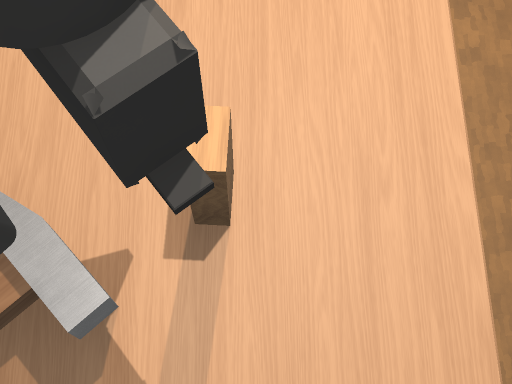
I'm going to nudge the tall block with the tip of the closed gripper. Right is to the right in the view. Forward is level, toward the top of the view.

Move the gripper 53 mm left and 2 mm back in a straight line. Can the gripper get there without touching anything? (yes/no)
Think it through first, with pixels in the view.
Path of the gripper's tip: [136, 176] to [32, 179]
Height above the table: 87 mm to 87 mm
Nothing is in the way.
Answer: yes
